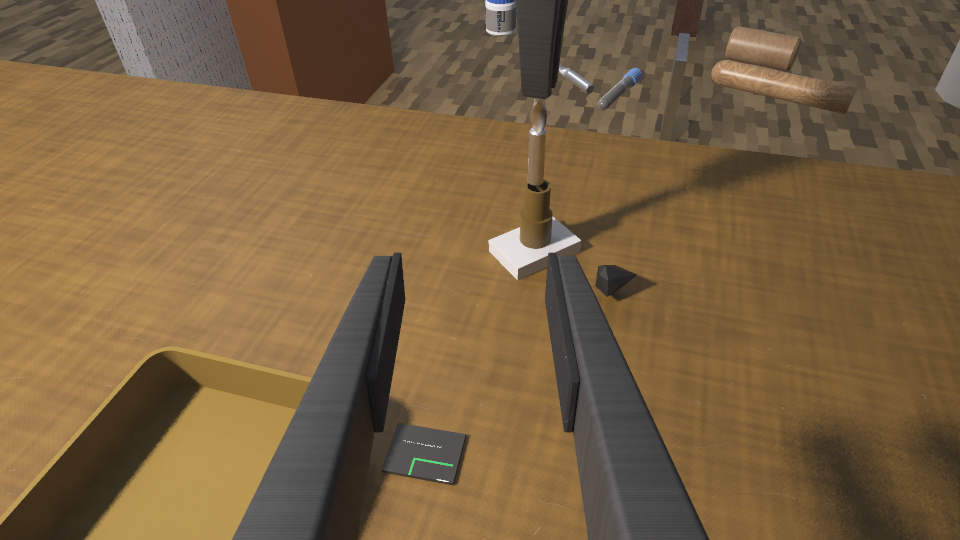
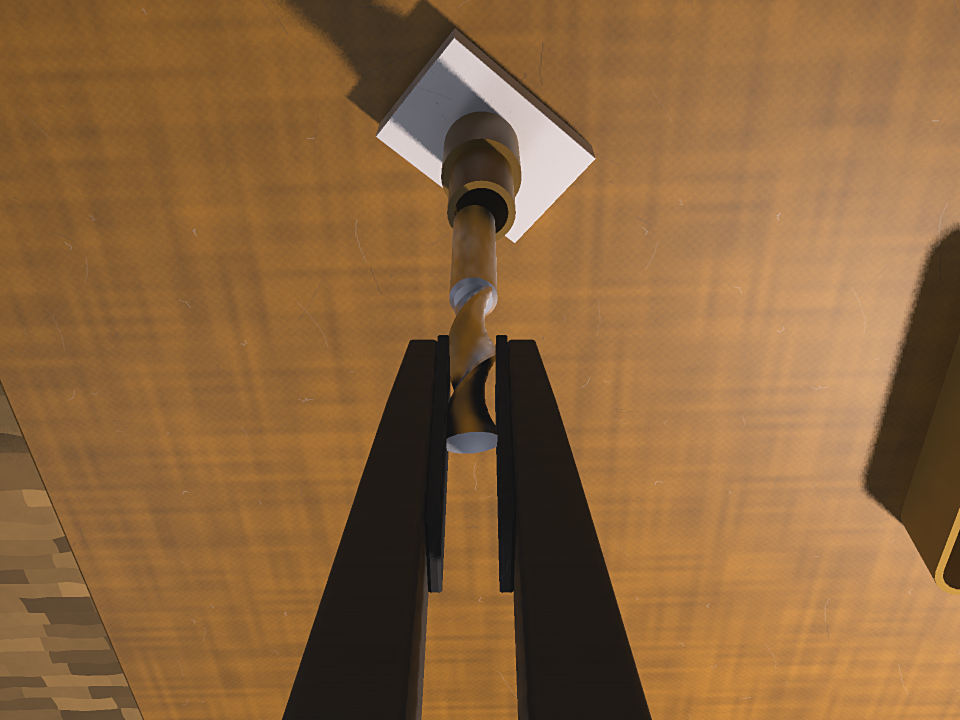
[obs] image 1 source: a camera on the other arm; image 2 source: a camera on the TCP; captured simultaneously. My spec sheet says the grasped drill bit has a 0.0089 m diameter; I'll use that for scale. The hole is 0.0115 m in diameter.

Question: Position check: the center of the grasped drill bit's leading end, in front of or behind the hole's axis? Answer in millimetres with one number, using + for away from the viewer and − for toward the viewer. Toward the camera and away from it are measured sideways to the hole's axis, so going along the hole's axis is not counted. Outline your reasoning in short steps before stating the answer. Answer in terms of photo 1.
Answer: Photo 1: leading end at (535, 182), hole at (537, 185)
Photo 2: leading end at (474, 222), hole at (481, 213)
Let g be the gap along the axis, d the offset away from photo 1's camera, and s the offset to the right in photo 1
s ≈ -1.3 mm
In photo 1 it looks 1.9 mm out along the axis: 0.83 g + 0.56 d = 1.9
In photo 2 it looks -1.5 mm across the axis (right is positive): -0.98 d - 0.22 s = -1.5
Solving: g = 1.1 mm, d = 1.8 mm
Answer: 1.8
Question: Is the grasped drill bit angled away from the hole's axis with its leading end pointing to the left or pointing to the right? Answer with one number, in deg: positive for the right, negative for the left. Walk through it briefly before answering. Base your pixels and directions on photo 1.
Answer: Leading end at (535, 182)
30 mm back along its center line: (537, 134)
If it were straight, that would be at (537, 134)
The difference has a component of 0.0 px to the right
At about 1.92 px/mm, that's 0.0 / 1.92 = 0.0 mm
Its tail end leans asin(0.0 / 30) = 0° that way
Answer: 0
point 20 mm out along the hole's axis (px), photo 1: (539, 154)
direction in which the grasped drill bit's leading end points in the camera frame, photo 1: [0.03, 0.74, 0.67]
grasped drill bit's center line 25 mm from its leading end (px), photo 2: (473, 279)
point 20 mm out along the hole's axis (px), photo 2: (481, 256)
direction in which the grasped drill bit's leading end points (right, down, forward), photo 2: [0.00, -0.57, 0.82]
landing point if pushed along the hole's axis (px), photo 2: (474, 220)
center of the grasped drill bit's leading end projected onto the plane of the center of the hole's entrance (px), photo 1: (535, 183)
